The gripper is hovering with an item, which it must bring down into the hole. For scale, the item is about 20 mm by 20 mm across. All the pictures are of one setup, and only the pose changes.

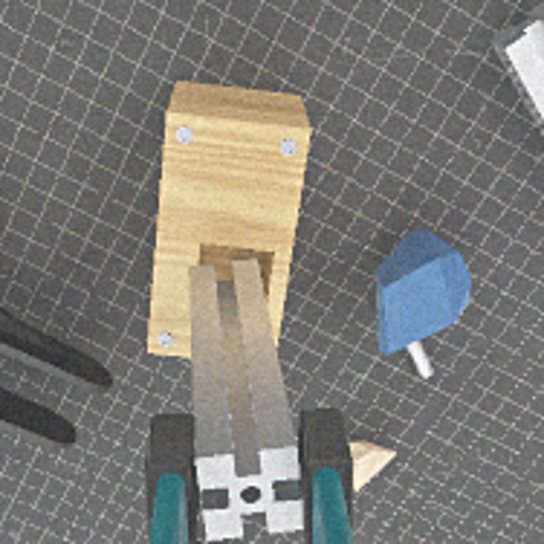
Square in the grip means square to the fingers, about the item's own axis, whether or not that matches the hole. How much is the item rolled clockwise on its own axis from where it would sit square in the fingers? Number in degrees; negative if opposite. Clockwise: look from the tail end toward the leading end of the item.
-4.2
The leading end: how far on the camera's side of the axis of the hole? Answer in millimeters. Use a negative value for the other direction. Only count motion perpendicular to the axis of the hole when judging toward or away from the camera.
-1.7
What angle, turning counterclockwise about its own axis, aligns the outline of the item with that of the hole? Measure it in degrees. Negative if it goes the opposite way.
-13.1
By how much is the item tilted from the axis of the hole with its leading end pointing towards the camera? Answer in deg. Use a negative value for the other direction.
0.5
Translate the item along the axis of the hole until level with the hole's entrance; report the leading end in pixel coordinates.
(226, 287)

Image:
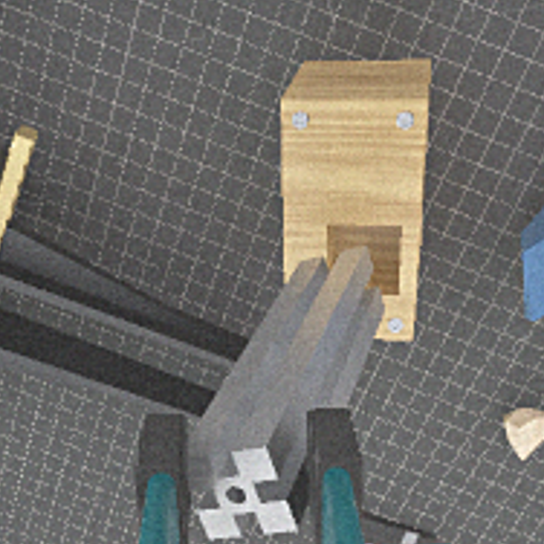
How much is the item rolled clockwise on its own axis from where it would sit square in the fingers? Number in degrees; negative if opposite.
-18.3
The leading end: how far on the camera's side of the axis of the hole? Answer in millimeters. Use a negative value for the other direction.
-2.4
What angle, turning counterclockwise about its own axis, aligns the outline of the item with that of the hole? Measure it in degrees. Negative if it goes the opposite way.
-17.7
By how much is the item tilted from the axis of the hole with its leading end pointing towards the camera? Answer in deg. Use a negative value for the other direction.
0.9
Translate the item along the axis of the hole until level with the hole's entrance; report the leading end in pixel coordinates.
(347, 264)

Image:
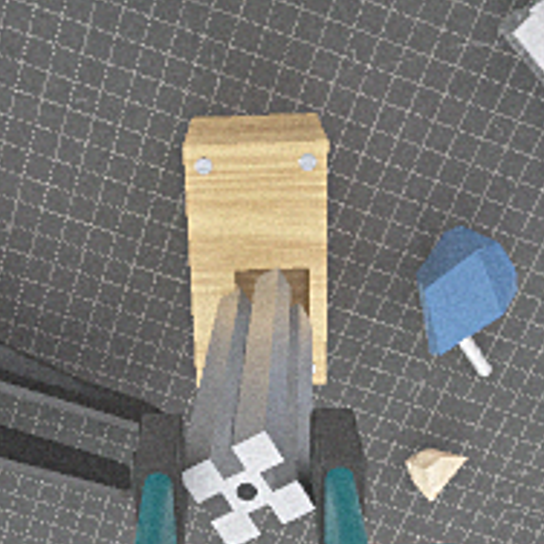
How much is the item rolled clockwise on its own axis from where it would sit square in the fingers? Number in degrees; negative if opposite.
-29.0
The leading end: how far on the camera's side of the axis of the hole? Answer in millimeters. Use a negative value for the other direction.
-1.1
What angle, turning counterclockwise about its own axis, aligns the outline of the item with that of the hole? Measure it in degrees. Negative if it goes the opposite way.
-29.0
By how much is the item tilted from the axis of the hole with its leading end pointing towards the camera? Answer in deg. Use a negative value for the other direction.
0.1
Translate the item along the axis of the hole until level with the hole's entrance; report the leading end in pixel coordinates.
(265, 308)

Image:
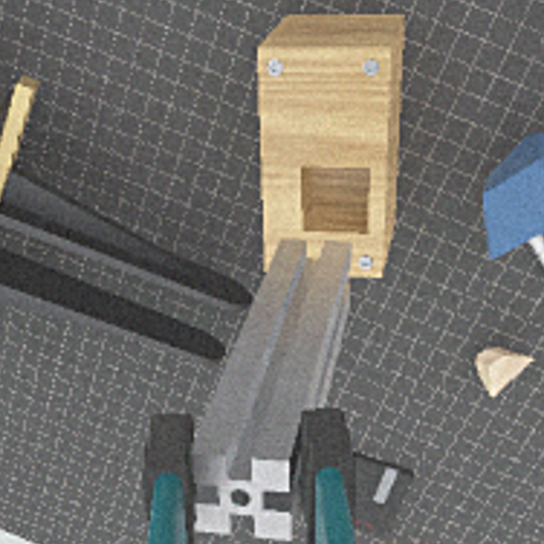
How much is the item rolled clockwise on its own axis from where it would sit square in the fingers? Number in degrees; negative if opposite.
-1.0
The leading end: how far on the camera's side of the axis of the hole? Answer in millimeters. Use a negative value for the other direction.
-4.5
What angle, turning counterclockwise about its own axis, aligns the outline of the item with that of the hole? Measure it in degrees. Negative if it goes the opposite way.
0.0
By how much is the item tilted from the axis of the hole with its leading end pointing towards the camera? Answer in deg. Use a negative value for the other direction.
0.5
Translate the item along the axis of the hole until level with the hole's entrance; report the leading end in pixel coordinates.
(336, 215)

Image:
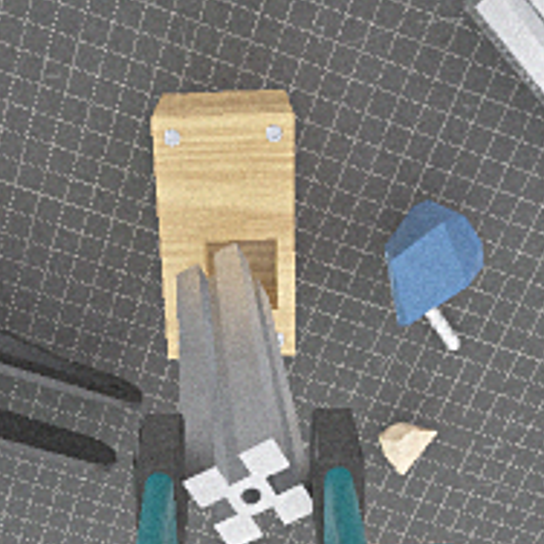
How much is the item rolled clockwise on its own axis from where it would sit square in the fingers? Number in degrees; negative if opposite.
-26.6
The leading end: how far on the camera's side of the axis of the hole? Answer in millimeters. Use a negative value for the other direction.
0.1
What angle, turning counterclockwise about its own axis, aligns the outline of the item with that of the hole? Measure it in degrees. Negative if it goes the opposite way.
-26.8
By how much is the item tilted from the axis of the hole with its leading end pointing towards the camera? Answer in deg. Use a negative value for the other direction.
5.2
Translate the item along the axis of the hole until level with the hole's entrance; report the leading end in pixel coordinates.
(222, 275)

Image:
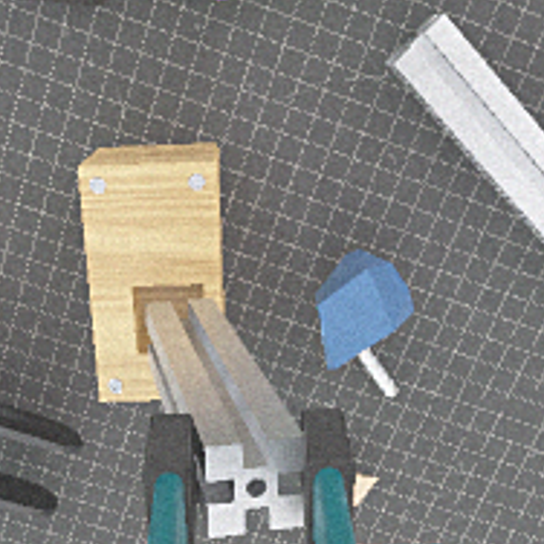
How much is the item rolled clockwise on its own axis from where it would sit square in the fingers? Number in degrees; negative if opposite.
0.1
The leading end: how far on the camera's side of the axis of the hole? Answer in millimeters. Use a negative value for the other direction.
0.0
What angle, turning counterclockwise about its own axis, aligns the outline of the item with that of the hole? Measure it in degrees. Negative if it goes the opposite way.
0.0
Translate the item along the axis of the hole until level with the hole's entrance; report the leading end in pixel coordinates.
(182, 322)
